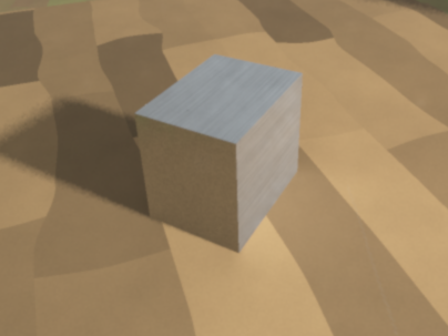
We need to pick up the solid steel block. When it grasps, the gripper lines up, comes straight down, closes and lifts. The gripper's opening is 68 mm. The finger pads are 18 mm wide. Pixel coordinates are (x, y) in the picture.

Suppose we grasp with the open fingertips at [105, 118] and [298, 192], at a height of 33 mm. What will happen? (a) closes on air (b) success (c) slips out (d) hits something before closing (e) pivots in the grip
b
